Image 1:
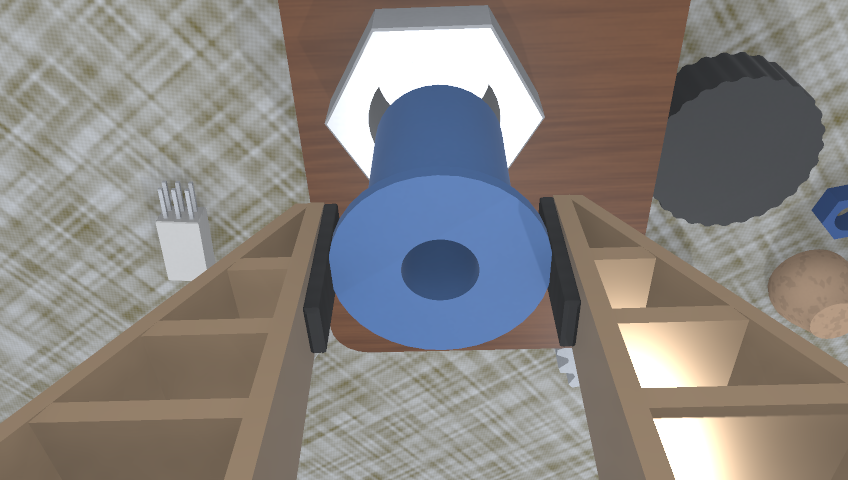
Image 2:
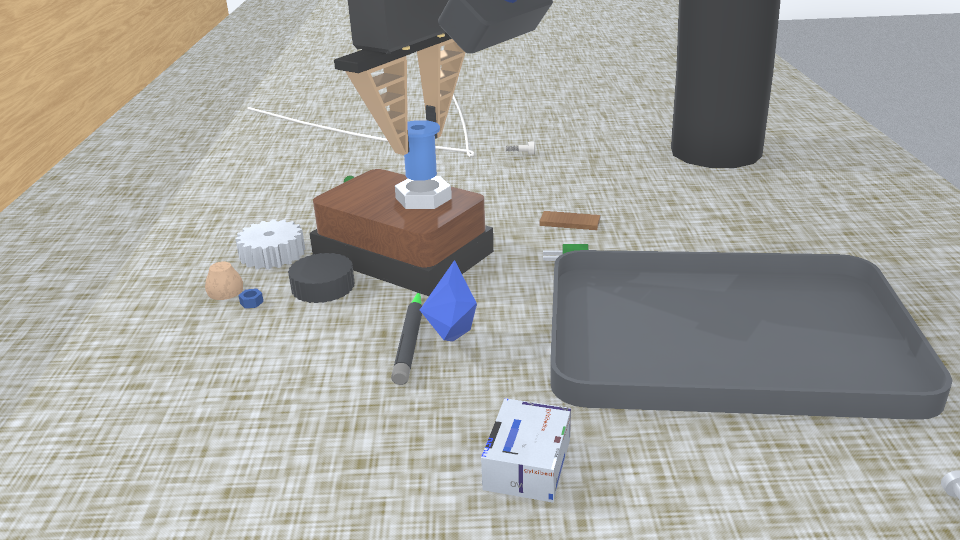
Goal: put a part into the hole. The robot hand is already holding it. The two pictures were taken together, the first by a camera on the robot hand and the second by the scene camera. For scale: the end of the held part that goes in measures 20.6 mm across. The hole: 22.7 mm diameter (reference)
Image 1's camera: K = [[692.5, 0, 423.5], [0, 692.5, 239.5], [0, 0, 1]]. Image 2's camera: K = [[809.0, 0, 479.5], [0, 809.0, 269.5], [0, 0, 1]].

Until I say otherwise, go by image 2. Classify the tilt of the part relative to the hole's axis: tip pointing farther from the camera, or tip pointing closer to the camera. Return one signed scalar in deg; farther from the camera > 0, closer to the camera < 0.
-0.2
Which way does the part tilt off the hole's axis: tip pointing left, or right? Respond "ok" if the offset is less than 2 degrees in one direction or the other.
ok
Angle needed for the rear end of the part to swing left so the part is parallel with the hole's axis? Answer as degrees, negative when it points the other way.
0.5
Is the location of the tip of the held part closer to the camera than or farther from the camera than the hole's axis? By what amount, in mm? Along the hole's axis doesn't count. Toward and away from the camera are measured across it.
closer, 0.5 mm
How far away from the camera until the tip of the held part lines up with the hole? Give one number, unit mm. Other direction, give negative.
0.5
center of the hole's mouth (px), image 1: (434, 121)
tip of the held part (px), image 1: (438, 144)
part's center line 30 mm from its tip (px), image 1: (440, 257)
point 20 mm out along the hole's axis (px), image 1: (435, 183)
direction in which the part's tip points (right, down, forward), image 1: [0.01, -0.60, 0.80]
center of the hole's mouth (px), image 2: (422, 185)
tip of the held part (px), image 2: (421, 174)
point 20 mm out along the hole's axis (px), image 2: (420, 157)
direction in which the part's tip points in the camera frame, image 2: [0.03, 0.87, 0.49]
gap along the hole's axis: 8.0 mm
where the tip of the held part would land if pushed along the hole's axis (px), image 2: (422, 185)
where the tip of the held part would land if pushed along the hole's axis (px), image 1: (438, 121)
